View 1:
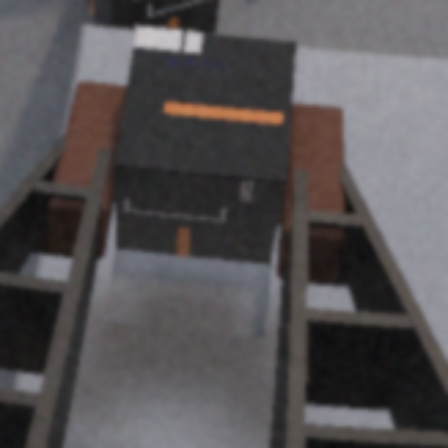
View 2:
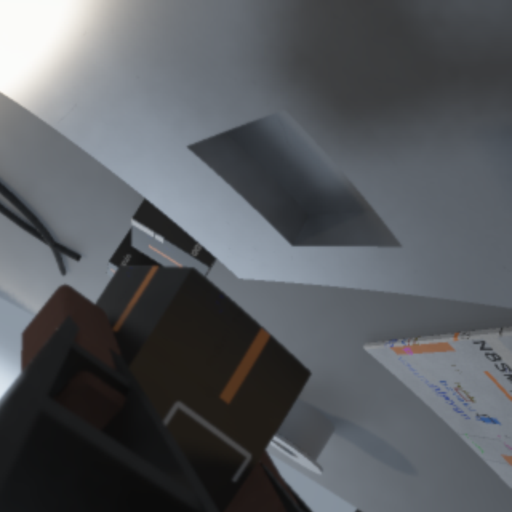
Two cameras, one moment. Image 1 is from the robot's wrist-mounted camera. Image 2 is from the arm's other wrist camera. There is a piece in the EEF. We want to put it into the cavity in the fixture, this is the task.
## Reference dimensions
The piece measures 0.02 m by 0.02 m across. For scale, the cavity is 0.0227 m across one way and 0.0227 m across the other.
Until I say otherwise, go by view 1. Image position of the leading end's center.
(201, 191)
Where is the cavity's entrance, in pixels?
(193, 259)
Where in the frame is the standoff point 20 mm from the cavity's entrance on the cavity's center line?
(200, 197)
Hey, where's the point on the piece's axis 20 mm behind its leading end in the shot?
(207, 116)
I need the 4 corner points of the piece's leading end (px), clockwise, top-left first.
(136, 120), (281, 134), (270, 265), (116, 249)
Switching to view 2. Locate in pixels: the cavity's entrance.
(290, 190)
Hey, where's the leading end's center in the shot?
(212, 313)
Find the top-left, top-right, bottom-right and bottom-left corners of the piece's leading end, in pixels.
(120, 264), (193, 265), (312, 372), (224, 346)
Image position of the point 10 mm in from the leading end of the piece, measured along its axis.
(168, 382)
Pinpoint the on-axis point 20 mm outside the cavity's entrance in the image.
(215, 318)
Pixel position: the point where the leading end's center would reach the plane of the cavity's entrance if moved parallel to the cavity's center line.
(284, 191)
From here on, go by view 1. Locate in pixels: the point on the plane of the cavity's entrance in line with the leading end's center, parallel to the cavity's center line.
(194, 251)
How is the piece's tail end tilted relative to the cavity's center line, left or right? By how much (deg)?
left, 1°
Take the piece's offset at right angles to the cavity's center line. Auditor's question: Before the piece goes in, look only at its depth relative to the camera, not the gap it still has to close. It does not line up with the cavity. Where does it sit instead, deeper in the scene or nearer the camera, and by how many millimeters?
Deeper in the scene, 1.3 mm
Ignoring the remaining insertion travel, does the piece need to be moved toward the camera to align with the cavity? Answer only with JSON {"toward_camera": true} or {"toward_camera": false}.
{"toward_camera": true}
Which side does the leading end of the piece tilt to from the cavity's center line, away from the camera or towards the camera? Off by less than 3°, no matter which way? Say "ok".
ok
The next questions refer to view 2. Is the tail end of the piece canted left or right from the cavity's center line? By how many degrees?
right, 1°
